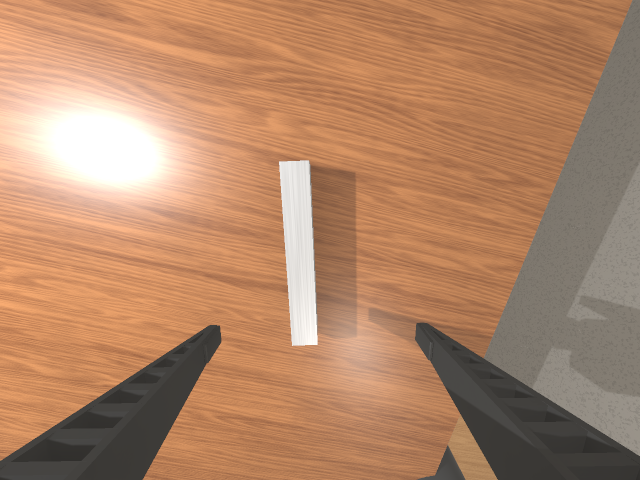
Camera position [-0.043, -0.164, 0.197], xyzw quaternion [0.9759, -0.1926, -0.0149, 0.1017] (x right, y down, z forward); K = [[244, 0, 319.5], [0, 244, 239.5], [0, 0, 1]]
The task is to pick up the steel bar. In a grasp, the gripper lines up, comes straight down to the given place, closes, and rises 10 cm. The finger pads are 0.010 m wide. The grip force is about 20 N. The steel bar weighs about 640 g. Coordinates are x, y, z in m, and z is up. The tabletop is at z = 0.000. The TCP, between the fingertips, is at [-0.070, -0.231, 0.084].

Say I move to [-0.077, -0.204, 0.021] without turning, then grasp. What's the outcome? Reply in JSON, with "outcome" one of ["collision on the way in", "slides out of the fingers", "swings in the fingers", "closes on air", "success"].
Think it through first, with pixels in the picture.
Open fingertips: [228, 257] and [362, 256]
Their height above the table: 0.021 m
Way in: clear.
The fingers overlap it by 0.009 m from their tips.
Width at the pads: 0.019 m
Once gripped, the pads press on it head-on.
Weight: about 640 g
Center of mass: [301, 254], 0.000 m horizontally from the middle of where it's gripped
The pads can hold that.
Answer: {"outcome": "success"}

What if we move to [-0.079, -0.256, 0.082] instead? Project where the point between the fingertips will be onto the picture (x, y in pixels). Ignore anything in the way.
[319, 374]

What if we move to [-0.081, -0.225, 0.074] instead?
[296, 319]
